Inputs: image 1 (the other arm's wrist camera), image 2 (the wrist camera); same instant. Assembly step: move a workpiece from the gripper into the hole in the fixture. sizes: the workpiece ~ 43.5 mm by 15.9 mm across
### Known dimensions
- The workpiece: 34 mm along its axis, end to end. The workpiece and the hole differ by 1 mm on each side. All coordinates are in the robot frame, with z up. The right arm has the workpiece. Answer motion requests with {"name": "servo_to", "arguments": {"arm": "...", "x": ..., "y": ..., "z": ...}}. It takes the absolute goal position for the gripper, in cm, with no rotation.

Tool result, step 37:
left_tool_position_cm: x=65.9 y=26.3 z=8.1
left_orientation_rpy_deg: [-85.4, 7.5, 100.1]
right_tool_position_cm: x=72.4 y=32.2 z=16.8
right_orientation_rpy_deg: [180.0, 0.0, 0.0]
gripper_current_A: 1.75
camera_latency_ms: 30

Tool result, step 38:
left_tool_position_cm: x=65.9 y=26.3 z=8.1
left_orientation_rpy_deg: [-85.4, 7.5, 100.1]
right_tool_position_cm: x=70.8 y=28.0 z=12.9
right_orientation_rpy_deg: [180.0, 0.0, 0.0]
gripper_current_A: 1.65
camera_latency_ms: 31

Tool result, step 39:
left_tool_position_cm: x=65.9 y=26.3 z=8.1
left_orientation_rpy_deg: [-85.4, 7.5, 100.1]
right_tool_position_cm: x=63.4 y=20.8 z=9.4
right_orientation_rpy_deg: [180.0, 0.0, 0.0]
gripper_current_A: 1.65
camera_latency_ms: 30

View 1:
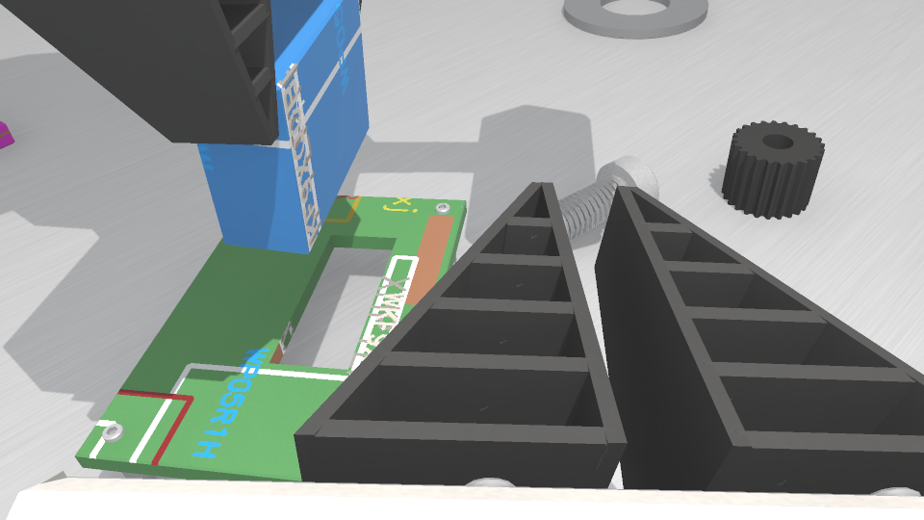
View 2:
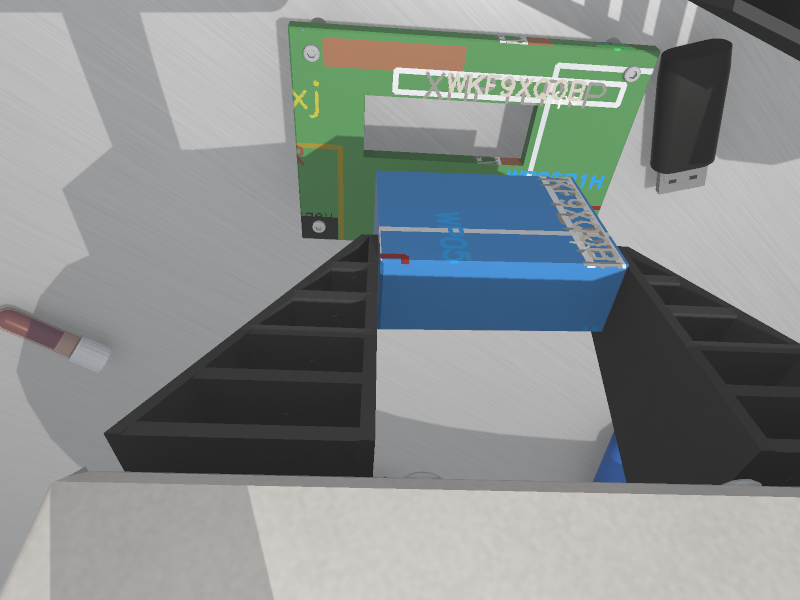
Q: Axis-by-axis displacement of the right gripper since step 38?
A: x=-7.4 y=-7.2 z=-3.5
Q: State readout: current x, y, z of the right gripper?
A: x=63.4 y=20.8 z=9.4
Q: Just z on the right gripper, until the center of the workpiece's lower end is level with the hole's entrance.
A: {"name": "servo_to", "arguments": {"arm": "right", "x": 63.4, "y": 20.8, "z": 6.0}}
